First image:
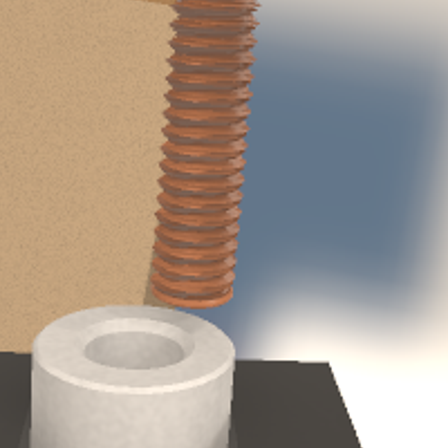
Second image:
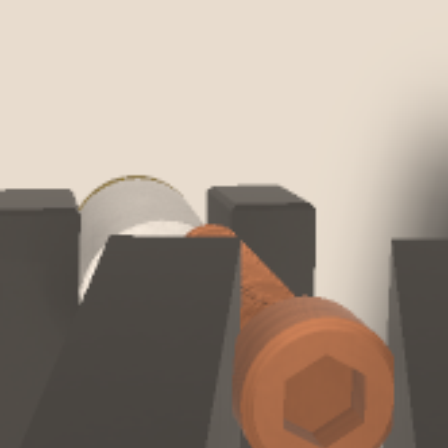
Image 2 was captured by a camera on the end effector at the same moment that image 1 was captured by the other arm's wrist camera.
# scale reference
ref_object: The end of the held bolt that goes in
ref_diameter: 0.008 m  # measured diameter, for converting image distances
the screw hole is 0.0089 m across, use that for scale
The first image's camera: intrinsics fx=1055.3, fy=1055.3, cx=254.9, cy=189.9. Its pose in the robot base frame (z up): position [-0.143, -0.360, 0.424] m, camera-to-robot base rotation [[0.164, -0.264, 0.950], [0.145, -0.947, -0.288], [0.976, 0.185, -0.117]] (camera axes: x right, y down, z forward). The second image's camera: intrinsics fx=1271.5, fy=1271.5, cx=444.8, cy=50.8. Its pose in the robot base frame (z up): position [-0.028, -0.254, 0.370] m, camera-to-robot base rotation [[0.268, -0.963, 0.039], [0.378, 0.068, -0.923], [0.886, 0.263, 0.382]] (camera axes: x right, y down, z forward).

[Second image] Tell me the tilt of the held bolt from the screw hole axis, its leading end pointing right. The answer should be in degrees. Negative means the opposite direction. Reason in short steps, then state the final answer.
Leading end at (208, 256)
50 mm back along its center line: (308, 381)
If it were straight, that would be at (296, 386)
The difference has a component of 12.1 px right
At about 12.63 px/mm, that's 12.1 / 12.63 = 1.0 mm
Its tail end leans asin(1.0 / 50) = 1° that way, so its leading end points left
So: -1
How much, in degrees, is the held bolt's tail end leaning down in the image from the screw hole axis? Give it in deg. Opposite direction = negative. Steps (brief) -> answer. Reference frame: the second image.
Leading end at (208, 256)
50 mm back along its center line: (308, 381)
If it were straight, that would be at (296, 386)
The difference has a component of 3.3 px up in the image
At about 12.57 px/mm, that's 3.3 / 12.57 = 0.3 mm
Its tail end leans asin(0.3 / 50) = 0° that way
So: 0
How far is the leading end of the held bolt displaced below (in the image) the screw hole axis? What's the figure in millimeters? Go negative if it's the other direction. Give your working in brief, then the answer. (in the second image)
Leading end at (208, 256), screw hole at (160, 297)
Gap along the axis ≈ 2.8 mm
Pushed straight in, it lands at (205, 251)
Its miss has a component of 42.5 px up in the image
Scale that way ≈ 8.46 px/mm
Offset = 42.5 / 8.46 = 5.0 mm
So: -5.0
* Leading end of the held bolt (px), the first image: (191, 293)
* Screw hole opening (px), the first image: (135, 342)
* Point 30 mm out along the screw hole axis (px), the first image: (151, 3)
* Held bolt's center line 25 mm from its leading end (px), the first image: (213, 26)
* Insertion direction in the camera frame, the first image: [-0.08, 0.96, 0.28]
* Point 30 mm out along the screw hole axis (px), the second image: (193, 372)
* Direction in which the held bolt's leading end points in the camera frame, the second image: [-0.33, -0.04, 0.94]
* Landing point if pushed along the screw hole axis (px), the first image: (189, 321)
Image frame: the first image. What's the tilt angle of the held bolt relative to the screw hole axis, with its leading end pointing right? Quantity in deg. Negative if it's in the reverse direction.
-1
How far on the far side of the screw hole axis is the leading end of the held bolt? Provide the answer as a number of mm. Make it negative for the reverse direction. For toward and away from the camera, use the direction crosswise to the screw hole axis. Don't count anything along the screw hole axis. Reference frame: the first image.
5.3
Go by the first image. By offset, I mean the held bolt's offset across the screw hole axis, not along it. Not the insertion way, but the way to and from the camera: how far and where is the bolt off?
5.3 mm too far from the camera
